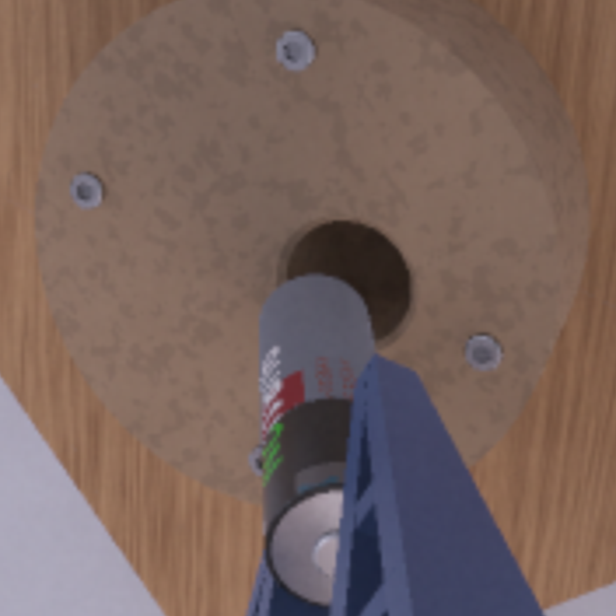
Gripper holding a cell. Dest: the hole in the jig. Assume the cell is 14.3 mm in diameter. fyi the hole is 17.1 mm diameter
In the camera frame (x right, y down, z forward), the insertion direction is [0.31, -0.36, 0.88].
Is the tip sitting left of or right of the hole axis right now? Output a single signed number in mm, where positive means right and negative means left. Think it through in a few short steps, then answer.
Tip at (313, 325), hole at (345, 286)
Gap along the axis ≈ 3.8 mm
Pushed straight in, it lands at (323, 315)
Its miss has a component of 22.9 px left
Scale that way ≈ 7.38 px/mm
Offset = 22.9 / 7.38 = 3.1 mm
=> -3.1
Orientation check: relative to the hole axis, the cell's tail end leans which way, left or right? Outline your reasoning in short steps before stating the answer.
Tip at (313, 325)
30 mm back along its center line: (327, 442)
If it were straight, that would be at (225, 420)
The difference has a component of 95.5 px right
At about 8.76 px/mm, that's 95.5 / 8.76 = 10.9 mm
Its tail end leans asin(10.9 / 30) = 21° that way, so its tip points left
=> right
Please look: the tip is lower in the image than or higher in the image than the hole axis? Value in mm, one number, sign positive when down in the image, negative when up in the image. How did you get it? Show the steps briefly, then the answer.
Tip at (313, 325), hole at (345, 286)
Gap along the axis ≈ 3.8 mm
Pushed straight in, it lands at (323, 315)
Its miss has a component of 31.0 px down in the image
Scale that way ≈ 7.23 px/mm
Offset = 31.0 / 7.23 = 4.3 mm
=> 4.3
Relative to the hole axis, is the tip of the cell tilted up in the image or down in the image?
up
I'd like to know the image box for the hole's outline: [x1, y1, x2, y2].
[283, 223, 409, 347]
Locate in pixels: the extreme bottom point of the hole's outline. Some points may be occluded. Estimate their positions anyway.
(345, 347)
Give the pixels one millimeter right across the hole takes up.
7.4
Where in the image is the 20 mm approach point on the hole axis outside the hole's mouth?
(294, 341)
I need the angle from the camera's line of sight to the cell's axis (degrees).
25
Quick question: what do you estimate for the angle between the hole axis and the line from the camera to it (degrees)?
26
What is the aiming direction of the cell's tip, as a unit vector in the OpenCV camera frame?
[-0.06, -0.44, 0.90]
